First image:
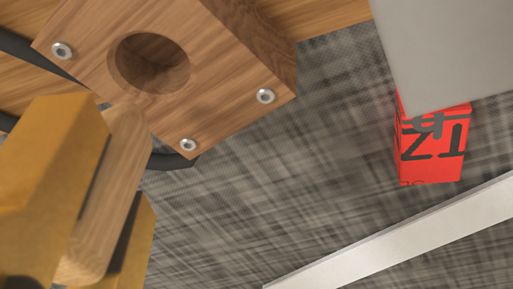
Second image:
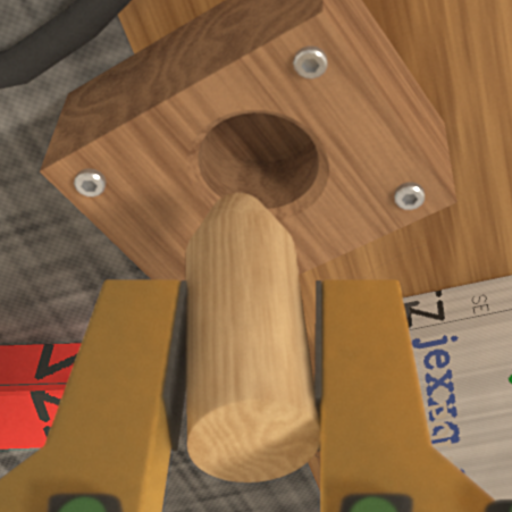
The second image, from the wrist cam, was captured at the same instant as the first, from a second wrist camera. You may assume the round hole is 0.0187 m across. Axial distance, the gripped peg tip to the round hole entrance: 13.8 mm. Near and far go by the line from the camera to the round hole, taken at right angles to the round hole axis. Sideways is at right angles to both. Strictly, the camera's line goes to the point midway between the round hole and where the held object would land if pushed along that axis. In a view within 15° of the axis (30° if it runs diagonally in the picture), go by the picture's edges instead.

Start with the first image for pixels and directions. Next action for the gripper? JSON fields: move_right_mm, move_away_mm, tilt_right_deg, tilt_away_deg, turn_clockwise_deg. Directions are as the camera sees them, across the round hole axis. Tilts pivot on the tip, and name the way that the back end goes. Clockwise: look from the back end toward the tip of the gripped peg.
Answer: {"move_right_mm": 1.2, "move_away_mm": -3.2, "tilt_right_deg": 4, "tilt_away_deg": 5, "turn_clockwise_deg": 0}
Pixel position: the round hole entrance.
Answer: (151, 69)
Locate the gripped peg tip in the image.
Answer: (130, 115)
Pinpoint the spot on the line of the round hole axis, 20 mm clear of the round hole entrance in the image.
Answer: (132, 127)
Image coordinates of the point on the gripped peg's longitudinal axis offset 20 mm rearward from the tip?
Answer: (100, 176)
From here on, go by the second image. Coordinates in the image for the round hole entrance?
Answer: (258, 169)
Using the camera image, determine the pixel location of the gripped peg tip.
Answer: (237, 213)
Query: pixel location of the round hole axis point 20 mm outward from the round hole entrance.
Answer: (250, 258)
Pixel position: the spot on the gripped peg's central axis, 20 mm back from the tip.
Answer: (245, 316)
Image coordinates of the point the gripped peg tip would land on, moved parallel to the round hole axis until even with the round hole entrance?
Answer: (243, 154)
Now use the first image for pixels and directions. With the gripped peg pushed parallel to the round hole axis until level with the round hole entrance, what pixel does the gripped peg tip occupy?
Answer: (143, 76)
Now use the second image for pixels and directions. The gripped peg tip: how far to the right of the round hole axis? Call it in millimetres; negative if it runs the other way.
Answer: -2.3
